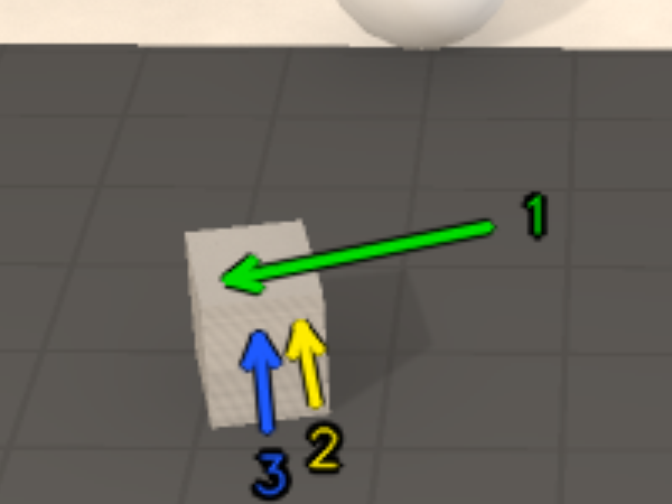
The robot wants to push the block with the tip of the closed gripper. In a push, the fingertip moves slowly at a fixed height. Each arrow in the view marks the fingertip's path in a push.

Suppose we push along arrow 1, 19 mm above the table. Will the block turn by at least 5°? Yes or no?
Yes

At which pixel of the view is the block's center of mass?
[257, 322]

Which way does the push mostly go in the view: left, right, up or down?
left
